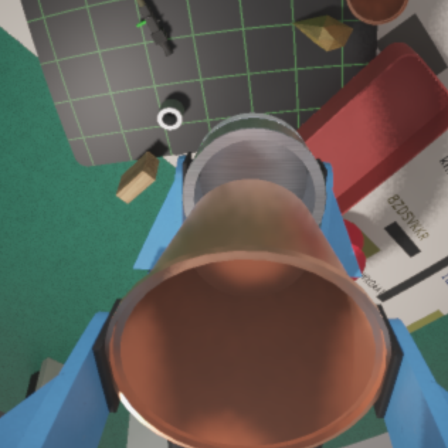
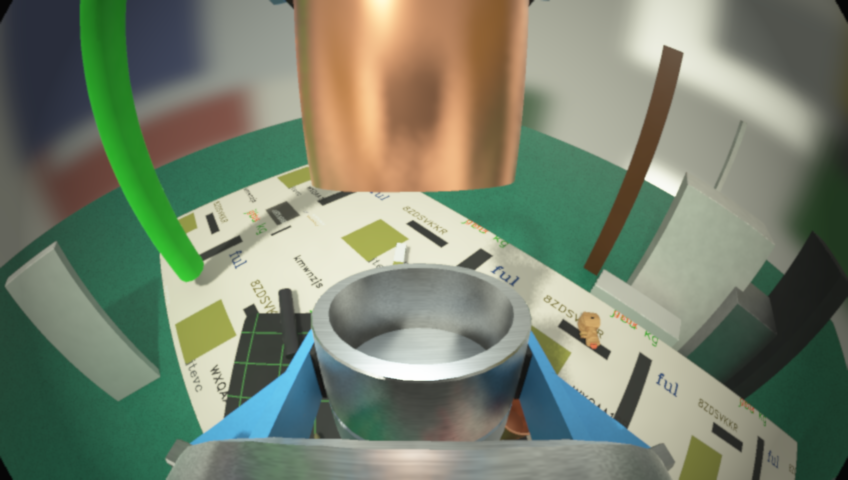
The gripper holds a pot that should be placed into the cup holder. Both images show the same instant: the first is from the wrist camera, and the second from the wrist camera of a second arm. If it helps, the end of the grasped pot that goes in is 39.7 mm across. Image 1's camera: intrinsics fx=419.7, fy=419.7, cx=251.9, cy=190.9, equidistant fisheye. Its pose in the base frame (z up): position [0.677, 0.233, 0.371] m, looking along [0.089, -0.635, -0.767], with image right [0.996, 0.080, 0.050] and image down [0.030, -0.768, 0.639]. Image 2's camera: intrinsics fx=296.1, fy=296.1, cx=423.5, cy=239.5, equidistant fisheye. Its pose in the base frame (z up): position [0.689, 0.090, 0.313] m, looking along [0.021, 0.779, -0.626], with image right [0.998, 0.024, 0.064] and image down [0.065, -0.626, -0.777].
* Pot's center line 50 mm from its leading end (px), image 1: [247, 356]
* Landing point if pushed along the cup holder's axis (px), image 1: [249, 207]
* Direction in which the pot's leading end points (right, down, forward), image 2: [0.01, 0.95, 0.32]
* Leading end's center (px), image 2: [413, 176]
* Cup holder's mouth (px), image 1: [254, 199]
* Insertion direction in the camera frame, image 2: [-0.01, 0.95, 0.30]
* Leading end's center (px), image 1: [250, 243]
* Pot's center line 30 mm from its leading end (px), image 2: [411, 31]
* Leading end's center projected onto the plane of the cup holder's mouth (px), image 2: [413, 309]
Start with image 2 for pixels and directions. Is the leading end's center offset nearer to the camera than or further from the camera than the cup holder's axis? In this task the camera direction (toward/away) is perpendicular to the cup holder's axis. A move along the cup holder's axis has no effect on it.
Nearer
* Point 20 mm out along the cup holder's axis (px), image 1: [256, 221]
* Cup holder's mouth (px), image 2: [421, 303]
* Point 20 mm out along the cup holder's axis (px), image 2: [421, 222]
